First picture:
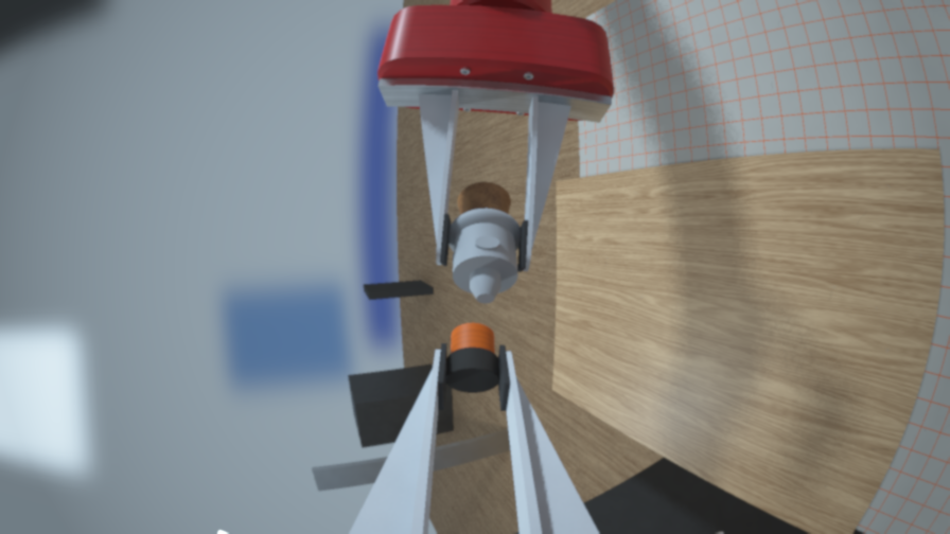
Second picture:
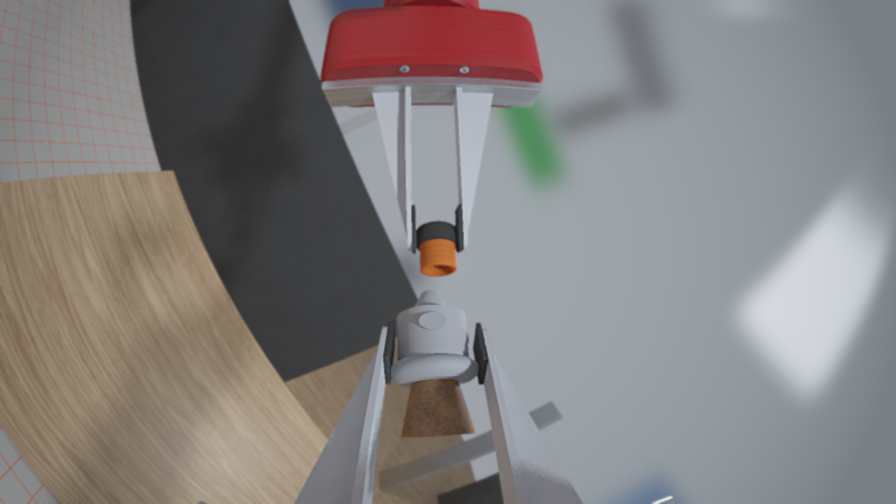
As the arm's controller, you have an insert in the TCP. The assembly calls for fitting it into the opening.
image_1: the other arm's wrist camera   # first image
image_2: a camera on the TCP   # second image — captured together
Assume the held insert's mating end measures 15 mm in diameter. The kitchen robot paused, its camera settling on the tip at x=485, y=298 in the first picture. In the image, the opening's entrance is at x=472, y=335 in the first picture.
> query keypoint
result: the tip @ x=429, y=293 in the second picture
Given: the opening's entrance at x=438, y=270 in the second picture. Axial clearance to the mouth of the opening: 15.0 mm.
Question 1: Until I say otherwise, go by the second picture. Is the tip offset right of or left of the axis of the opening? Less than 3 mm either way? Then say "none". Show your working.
Tip at x=429, y=293, opening at x=438, y=270
Gap along the axis ≈ 15.0 mm
Pushed straight in, it lands at x=428, y=265
Its miss has a component of 9.8 px left
Scale that way ≈ 1.95 px/mm
Offset = 9.8 / 1.95 = 5.0 mm
Answer: left
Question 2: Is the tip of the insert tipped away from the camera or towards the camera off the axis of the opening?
away
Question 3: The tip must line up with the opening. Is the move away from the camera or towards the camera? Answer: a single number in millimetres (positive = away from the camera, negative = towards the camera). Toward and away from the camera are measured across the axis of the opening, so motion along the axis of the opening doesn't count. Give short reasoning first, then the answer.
The second picture: tip at x=429, y=293, opening at x=438, y=270
The first picture: tip at x=485, y=298, opening at x=472, y=335
Let g be the gap along the axis, d the offset away from the second picture's camera, and s the offset to the right in the second picture
s ≈ -5.0 mm
In the second picture it looks 10.8 mm out along the axis: 0.93 g + 0.36 d + 0.01 s = 10.8
In the first picture it looks 17.0 mm out along the axis: 0.82 g - 0.58 d + 0.05 s = 17.0
Solving: g = 15.0 mm, d = -8.6 mm
Answer: +8.6
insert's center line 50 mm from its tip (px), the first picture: x=484, y=223
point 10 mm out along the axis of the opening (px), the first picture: x=472, y=318
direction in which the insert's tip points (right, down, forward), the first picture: [-0.01, 0.78, -0.62]
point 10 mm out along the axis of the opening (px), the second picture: x=439, y=289
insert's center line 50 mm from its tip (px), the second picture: x=435, y=397
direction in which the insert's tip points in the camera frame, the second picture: [-0.07, -0.84, 0.53]
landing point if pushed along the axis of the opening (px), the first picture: x=486, y=324
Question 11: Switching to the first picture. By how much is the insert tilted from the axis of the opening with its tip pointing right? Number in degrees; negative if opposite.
-1
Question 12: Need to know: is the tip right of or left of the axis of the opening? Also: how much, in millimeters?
right, 6.0 mm
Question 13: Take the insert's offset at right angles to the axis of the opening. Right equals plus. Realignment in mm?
-6.0 mm
